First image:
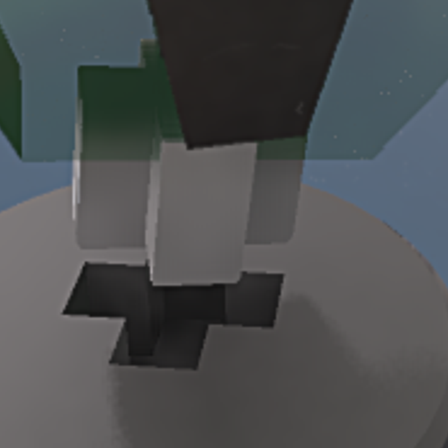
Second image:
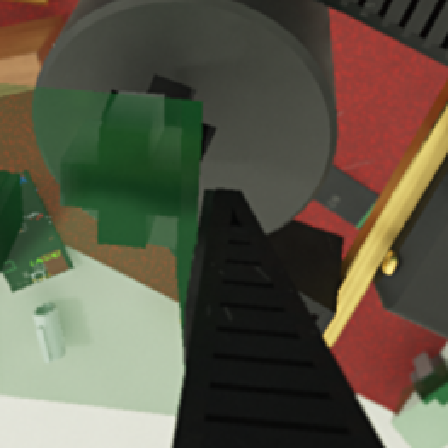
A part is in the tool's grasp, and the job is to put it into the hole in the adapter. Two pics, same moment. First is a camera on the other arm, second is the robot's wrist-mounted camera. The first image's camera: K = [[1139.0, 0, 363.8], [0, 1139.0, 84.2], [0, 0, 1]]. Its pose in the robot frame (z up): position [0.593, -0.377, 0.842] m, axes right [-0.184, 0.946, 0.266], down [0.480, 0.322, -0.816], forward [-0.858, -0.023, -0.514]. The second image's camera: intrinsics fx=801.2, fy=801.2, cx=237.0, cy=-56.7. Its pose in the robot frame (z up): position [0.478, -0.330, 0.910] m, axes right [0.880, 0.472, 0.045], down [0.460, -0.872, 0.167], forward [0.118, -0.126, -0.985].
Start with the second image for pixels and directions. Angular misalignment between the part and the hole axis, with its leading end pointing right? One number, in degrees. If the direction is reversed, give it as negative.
3

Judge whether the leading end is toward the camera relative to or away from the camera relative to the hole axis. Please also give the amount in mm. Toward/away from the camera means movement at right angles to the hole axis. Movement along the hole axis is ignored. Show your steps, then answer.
The second image: leading end at (141, 143), hole at (157, 125)
The first image: leading end at (181, 223), hole at (176, 293)
Let g be the gap along the axis, d the offset away from the second image's camera, and s the offset to the right in the second image
s ≈ -2.0 mm
In the second image it looks 4.1 mm out along the axis: 0.59 g + 0.81 d + 0.01 s = 4.1
In the first image it looks 1.1 mm across the axis (right is positive): -0.99 d - 0.16 s = 1.1
Solving: g = 8.1 mm, d = -0.8 mm
Answer: 0.8 mm toward

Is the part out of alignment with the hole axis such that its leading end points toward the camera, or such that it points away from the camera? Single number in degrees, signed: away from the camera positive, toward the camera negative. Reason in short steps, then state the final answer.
Leading end at (141, 143)
30 mm back along its center line: (103, 234)
If it were straight, that would be at (108, 256)
The difference has a component of 18.1 px toward the camera
At about 4.79 px/mm, that's 18.1 / 4.79 = 3.8 mm
Its rear end leans asin(3.8 / 30) = 7° that way, so its leading end points away from the camera
Answer: 7

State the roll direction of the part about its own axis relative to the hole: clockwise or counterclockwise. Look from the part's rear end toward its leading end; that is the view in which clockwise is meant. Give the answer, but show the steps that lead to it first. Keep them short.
Across its leading end, its midline runs from (88, 138) to (196, 148)
Matched to the hole, that would run from (91, 122) to (192, 164)
So it's rolled about 19° counterclockwise
Answer: Counterclockwise
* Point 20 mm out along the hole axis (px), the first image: (164, 140)
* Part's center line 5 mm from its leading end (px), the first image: (185, 184)
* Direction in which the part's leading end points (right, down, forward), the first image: [-0.15, 0.89, 0.44]
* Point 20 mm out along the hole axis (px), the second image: (139, 189)
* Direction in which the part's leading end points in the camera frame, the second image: [0.09, -0.25, 0.97]
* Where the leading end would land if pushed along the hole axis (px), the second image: (149, 119)
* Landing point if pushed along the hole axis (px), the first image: (185, 282)

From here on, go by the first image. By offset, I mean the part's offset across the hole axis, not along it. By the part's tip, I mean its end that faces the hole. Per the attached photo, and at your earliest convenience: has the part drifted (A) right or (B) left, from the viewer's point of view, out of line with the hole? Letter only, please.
A

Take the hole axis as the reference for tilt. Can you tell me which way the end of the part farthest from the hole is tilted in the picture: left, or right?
Right
